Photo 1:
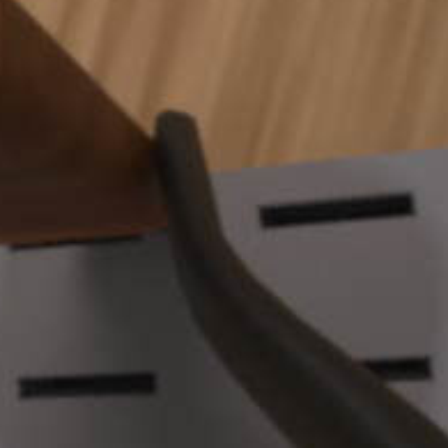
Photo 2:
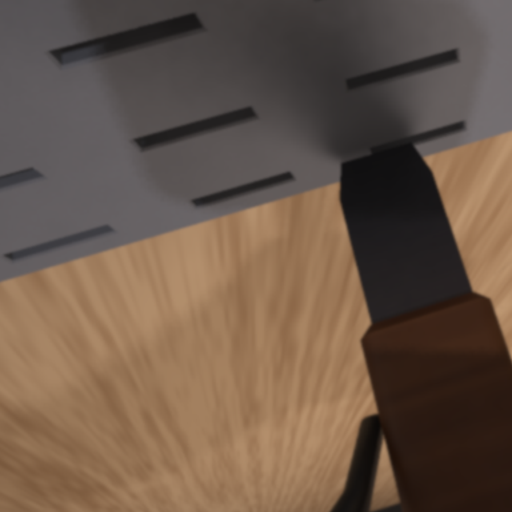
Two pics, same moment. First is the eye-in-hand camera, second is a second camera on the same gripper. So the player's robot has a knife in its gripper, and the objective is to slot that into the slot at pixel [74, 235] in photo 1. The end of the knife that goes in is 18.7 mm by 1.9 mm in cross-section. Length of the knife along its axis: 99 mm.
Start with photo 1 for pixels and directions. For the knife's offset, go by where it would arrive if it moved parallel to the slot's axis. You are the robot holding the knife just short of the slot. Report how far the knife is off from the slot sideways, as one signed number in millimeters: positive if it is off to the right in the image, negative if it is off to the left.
+8.8 mm
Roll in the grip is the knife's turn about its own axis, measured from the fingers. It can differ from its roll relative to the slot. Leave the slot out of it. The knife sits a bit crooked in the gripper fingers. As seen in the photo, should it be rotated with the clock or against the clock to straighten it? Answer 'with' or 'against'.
with
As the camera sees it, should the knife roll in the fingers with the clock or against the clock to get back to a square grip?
with the clock
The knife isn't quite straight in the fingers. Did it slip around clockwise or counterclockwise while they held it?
It slipped around counterclockwise, 3 degrees.
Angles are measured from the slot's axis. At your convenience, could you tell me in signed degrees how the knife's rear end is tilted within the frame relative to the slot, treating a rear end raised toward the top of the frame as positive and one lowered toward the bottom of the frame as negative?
+2°
